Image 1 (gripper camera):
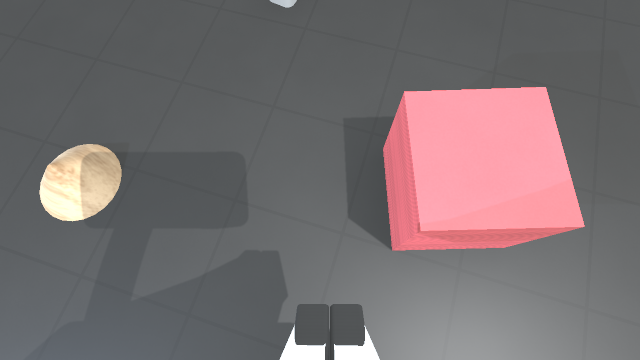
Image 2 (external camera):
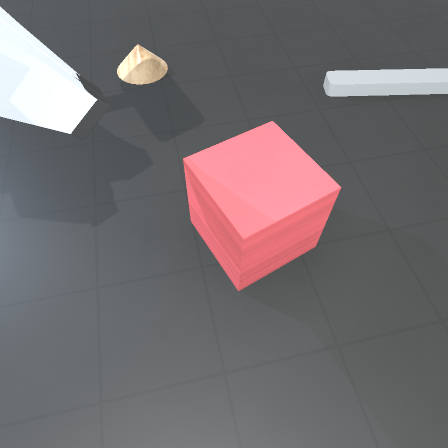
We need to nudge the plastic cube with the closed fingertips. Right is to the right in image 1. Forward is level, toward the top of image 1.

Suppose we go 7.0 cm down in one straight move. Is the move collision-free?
No.
